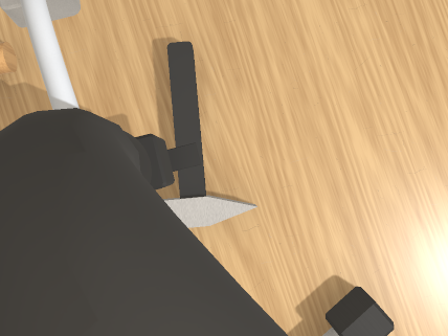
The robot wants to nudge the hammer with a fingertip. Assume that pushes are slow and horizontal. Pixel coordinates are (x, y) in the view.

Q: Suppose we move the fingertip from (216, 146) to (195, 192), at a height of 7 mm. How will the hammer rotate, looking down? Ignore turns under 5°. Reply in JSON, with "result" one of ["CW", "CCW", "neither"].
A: {"result": "CCW"}
